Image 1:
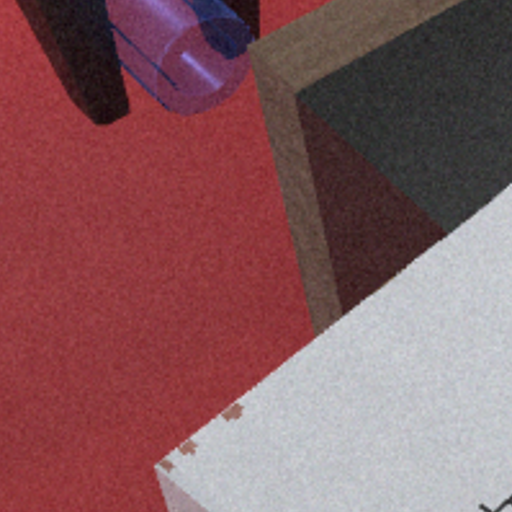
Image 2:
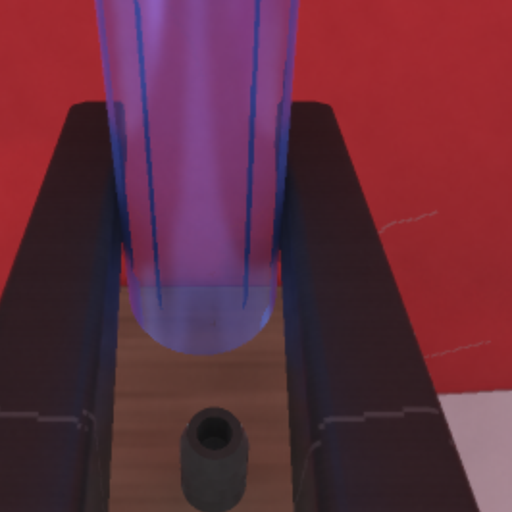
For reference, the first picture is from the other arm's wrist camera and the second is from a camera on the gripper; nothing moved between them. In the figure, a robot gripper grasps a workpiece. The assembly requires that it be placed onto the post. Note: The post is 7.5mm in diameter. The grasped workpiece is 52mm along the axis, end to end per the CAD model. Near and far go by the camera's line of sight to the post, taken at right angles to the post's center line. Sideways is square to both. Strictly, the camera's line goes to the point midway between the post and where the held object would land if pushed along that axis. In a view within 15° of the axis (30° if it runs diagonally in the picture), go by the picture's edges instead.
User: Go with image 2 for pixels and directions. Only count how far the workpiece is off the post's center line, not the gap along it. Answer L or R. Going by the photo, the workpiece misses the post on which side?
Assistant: L
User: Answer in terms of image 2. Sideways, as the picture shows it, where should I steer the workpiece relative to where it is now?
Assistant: Further right
